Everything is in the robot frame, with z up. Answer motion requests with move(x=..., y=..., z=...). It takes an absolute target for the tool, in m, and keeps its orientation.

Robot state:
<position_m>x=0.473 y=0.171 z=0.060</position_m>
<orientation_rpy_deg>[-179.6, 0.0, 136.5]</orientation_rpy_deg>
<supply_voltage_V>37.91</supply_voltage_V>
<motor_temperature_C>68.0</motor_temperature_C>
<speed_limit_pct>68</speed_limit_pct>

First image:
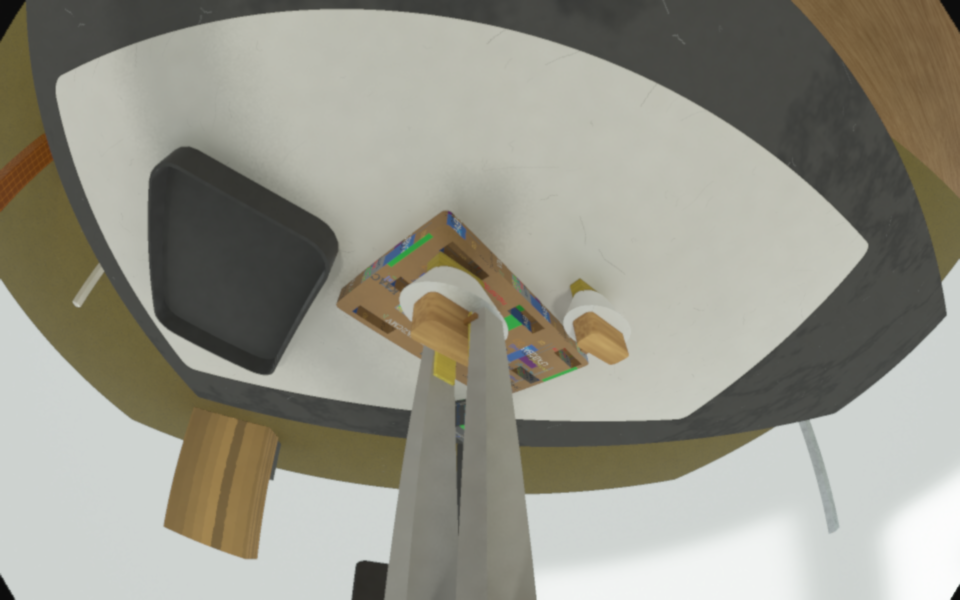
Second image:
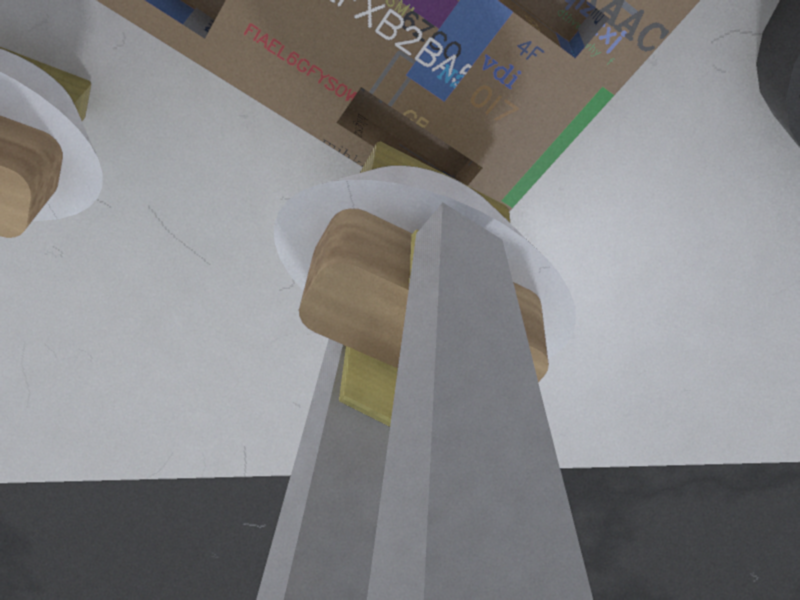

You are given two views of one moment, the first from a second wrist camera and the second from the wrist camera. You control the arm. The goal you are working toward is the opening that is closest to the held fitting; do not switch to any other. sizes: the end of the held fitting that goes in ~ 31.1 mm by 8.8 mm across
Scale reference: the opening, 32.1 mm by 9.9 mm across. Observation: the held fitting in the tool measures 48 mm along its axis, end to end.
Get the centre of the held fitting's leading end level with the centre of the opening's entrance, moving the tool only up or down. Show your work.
Now at x=0.473 y=0.171 z=0.060
Move by x=0.000 y=0.000 z=-0.012
x: 0.473 + 0.000 = 0.473
y: 0.171 + 0.000 = 0.171
z: 0.060 - 0.012 = 0.048
Final answer: move(x=0.473, y=0.171, z=0.048)
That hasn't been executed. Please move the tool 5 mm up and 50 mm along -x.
move(x=0.423, y=0.171, z=0.065)
